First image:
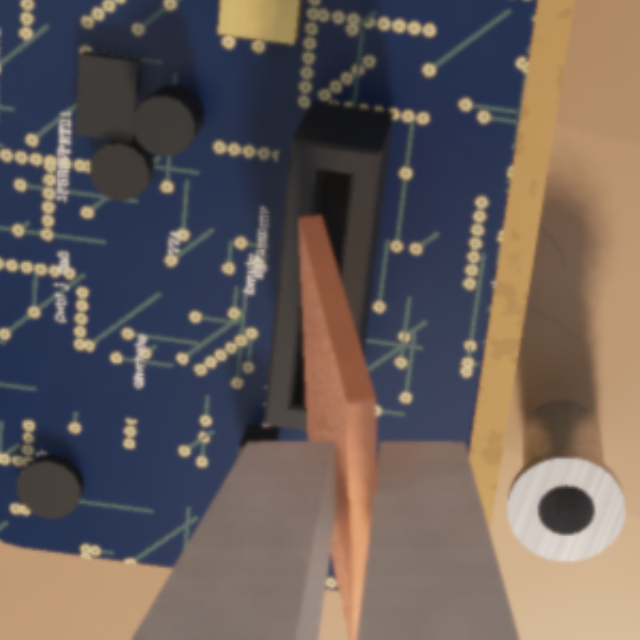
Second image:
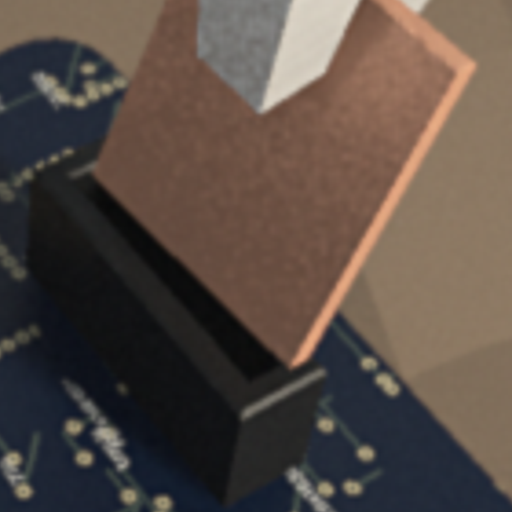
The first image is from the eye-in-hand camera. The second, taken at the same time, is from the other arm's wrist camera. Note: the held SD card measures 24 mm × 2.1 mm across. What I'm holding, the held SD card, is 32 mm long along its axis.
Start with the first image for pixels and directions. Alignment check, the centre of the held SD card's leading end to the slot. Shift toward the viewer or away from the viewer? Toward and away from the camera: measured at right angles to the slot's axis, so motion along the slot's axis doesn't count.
Toward
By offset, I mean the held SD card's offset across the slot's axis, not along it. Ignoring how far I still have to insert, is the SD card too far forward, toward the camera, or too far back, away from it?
It's too far back.
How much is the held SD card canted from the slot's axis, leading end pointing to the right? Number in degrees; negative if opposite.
-16
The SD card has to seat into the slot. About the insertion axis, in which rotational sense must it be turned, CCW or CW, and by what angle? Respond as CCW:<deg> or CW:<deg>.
CW:8
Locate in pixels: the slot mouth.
(319, 293)
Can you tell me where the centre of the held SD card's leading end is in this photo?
(314, 329)
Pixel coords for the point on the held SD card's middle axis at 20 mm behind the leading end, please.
(342, 447)
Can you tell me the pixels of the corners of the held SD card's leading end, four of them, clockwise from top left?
(298, 216), (321, 214), (328, 434), (307, 436)
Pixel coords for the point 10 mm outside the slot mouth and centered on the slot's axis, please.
(304, 338)
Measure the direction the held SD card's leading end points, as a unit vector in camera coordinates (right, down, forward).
[-0.23, -0.35, 0.91]
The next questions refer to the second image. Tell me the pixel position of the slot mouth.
(174, 265)
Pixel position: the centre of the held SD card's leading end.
(196, 266)
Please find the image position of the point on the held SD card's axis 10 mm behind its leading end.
(238, 179)
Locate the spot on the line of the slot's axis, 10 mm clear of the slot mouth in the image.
(185, 188)
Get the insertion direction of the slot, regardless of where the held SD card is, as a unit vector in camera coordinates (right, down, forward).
[-0.02, 0.59, 0.80]
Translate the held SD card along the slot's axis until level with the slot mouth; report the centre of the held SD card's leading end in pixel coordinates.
(193, 286)
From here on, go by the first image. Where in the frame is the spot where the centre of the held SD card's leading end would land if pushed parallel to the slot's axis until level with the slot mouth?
(318, 317)
